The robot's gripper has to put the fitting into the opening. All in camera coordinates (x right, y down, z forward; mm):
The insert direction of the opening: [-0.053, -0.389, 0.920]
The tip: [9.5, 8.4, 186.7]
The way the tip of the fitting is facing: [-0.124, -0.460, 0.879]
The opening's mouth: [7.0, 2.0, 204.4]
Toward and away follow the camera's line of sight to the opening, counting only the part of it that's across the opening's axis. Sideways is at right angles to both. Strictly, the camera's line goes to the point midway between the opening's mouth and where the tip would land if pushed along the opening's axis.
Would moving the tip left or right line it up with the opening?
left

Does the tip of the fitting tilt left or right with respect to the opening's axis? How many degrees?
3.0° left

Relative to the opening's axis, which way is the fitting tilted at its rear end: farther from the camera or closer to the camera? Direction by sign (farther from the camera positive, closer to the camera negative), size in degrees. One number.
5.5

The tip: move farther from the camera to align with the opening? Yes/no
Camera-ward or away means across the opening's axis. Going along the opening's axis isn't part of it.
yes
